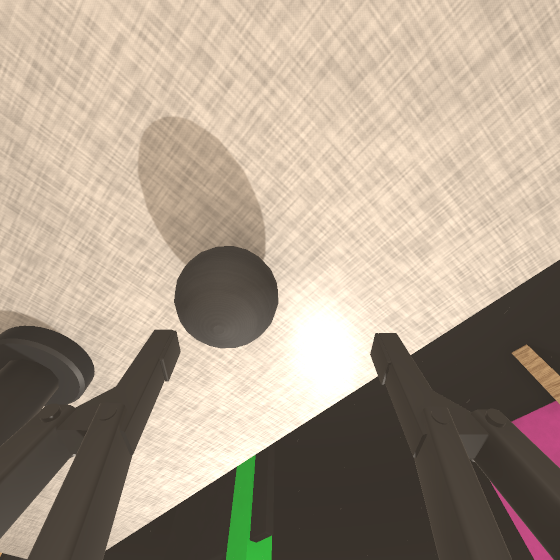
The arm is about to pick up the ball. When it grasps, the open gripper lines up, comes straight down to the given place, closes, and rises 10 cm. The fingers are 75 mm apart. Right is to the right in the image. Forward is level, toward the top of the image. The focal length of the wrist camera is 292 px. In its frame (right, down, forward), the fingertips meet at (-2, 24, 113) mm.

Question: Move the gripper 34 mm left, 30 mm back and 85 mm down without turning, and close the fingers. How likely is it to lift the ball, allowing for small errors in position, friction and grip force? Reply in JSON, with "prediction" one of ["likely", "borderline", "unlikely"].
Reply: {"prediction": "likely"}
